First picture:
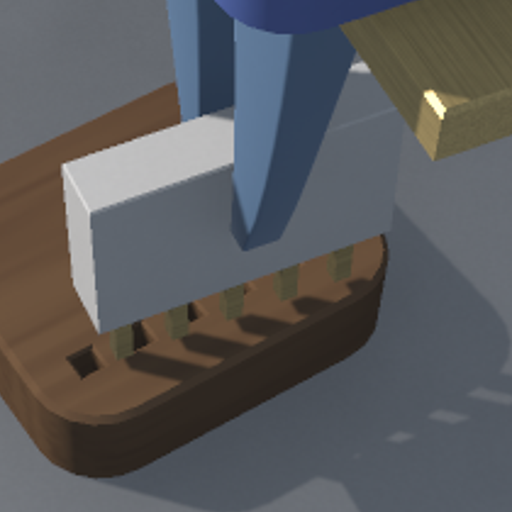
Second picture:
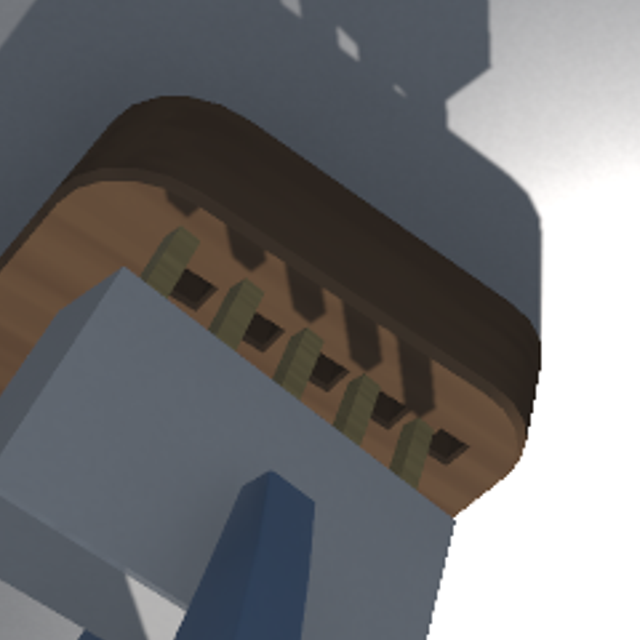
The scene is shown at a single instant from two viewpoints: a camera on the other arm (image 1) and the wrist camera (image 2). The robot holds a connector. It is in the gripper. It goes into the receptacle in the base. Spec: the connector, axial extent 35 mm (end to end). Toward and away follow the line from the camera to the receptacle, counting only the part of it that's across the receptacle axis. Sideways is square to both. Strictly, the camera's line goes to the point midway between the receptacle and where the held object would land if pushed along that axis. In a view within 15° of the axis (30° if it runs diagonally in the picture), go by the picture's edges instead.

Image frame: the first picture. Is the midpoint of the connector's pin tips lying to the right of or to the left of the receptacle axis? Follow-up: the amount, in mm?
Right, 5.9 mm

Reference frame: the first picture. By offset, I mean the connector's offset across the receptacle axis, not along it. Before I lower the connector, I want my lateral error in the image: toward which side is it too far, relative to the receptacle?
The right.

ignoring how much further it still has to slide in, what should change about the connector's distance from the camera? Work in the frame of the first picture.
make it farther

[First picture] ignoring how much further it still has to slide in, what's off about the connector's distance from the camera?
it's too close

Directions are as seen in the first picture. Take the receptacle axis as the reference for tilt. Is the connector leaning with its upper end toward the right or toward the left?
Its upper end is leaning toward the left.

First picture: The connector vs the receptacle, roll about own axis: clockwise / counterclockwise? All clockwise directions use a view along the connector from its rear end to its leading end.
Clockwise

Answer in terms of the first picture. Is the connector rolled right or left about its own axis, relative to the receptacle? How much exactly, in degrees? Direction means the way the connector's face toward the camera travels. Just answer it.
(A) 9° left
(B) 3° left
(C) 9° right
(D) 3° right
A
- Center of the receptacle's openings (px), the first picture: (187,310)
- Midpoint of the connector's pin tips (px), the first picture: (231,311)
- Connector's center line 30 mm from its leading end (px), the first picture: (233,160)
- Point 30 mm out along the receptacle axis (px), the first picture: (192,164)
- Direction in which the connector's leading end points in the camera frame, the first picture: [0.09, 0.58, 0.81]
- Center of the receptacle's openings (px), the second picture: (321,371)
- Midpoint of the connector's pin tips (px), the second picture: (307,338)
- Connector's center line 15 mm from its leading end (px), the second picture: (258,452)
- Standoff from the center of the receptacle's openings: 1.7 mm
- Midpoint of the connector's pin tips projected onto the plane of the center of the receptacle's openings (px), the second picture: (312,328)
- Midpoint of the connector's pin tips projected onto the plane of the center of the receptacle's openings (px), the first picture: (230,319)

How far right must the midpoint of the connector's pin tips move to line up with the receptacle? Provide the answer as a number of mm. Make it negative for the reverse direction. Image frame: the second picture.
+2.6

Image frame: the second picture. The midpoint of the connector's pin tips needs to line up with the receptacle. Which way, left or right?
Right
